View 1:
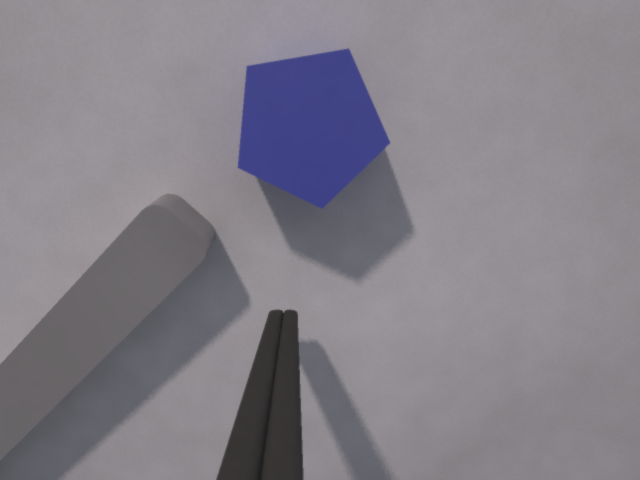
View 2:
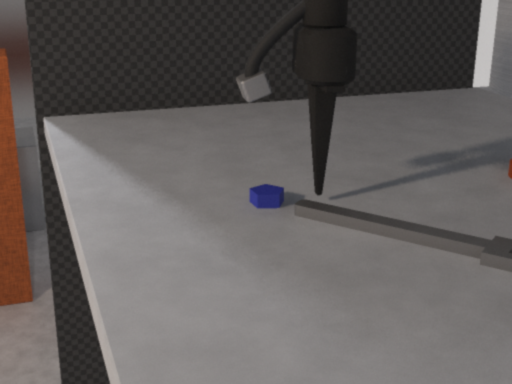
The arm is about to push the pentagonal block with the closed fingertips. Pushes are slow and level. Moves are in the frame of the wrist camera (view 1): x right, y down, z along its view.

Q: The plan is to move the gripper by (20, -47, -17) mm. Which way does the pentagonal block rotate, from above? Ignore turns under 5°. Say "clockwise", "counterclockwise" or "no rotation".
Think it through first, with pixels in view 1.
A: The push goes from (283, 316) to (353, 150).
In view 1, it goes mostly up.
The center of mass is at (309, 126).
The push's line passes right of the center of mass.
Pushing up, right of the center of mass, turns it counterclockwise.
Answer: counterclockwise
